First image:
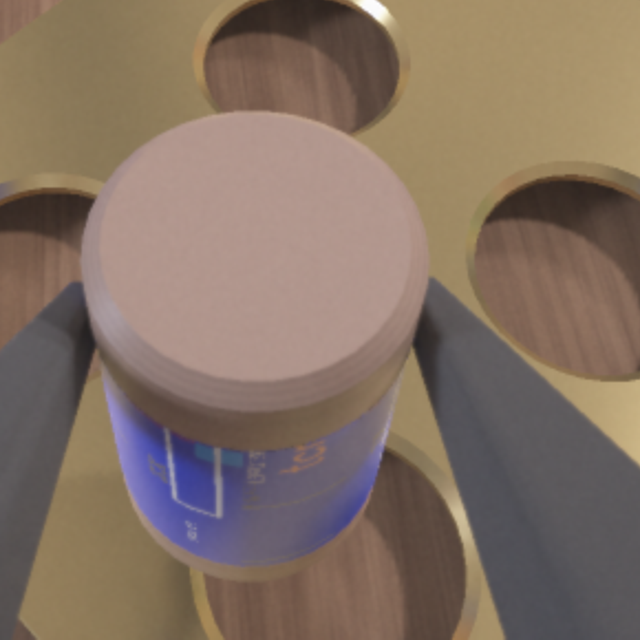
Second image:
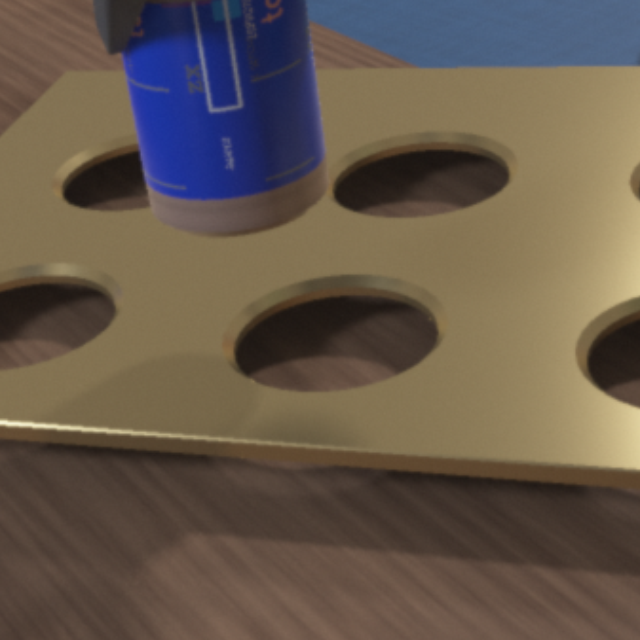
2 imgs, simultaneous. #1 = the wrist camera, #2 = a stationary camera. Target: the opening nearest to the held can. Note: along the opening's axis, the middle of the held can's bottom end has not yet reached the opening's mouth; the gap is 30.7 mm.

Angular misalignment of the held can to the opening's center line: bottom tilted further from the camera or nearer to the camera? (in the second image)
Nearer
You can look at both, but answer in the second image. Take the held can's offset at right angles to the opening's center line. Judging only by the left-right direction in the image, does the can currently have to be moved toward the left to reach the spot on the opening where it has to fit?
No
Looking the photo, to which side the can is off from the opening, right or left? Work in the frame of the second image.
Left
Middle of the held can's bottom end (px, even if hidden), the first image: (249, 455)
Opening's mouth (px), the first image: (335, 557)
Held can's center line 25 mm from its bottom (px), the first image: (251, 375)
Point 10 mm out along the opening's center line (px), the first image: (338, 539)
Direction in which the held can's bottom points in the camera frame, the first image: [-0.01, 0.62, 0.78]
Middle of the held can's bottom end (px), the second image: (241, 202)
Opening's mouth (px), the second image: (334, 330)
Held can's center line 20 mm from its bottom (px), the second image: (225, 104)
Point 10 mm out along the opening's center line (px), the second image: (328, 286)
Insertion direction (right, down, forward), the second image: [0.15, 0.83, 0.53]
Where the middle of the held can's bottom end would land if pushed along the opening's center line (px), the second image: (263, 339)
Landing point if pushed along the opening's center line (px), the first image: (250, 520)
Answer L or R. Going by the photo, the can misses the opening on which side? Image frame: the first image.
L
